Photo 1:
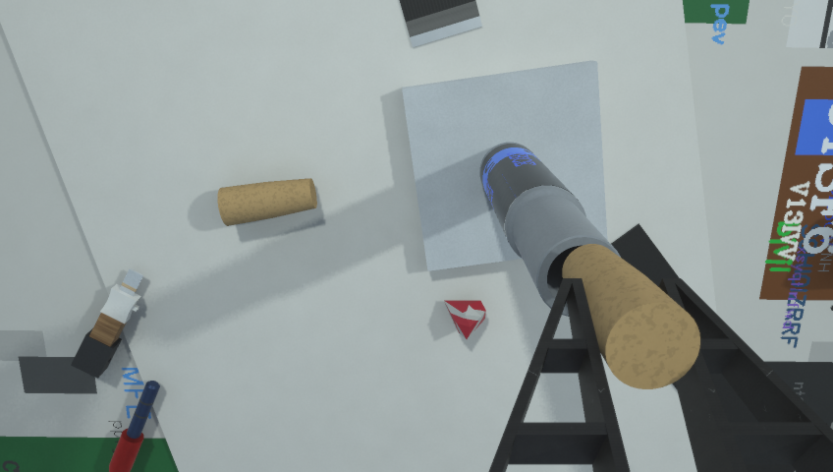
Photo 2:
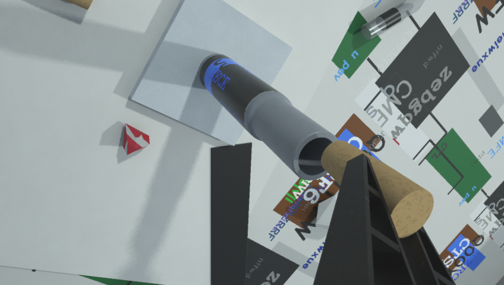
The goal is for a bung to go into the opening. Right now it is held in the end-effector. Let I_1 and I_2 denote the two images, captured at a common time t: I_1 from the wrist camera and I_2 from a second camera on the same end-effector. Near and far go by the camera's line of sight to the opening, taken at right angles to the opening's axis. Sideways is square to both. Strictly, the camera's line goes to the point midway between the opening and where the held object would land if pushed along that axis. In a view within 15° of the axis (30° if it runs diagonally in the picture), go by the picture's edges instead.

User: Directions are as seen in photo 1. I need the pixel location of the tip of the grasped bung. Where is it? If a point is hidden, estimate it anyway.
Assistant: (590, 270)

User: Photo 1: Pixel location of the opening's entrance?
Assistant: (580, 277)

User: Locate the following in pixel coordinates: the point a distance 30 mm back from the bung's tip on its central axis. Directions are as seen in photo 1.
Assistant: (637, 327)

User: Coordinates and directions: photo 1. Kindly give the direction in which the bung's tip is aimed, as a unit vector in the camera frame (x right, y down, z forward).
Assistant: [-0.04, -0.29, 0.96]

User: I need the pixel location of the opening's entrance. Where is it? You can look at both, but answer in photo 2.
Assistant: (316, 156)

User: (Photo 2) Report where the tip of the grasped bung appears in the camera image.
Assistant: (335, 156)

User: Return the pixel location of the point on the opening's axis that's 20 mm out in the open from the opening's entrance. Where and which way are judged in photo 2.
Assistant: (347, 182)

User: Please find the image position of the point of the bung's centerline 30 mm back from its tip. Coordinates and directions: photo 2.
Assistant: (393, 200)

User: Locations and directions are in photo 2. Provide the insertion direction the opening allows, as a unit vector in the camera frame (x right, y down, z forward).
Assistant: [-0.38, -0.40, 0.83]

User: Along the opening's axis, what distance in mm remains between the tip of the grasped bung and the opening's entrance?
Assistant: 7.8 mm

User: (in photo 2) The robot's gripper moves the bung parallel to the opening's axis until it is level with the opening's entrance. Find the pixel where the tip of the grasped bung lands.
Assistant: (324, 147)

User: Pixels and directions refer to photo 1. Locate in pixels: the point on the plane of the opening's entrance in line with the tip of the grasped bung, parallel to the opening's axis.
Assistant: (581, 259)

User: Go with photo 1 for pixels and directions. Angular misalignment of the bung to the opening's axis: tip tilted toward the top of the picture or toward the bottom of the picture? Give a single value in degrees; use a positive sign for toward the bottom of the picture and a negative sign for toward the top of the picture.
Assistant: 0

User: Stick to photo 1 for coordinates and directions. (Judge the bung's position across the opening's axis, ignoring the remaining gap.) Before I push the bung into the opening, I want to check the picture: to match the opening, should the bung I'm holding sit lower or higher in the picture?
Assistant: lower

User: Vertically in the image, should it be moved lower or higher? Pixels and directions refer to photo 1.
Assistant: Lower

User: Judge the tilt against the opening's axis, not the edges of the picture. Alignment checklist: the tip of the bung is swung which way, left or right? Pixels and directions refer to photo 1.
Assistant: left

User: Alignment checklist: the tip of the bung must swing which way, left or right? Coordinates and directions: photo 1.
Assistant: right
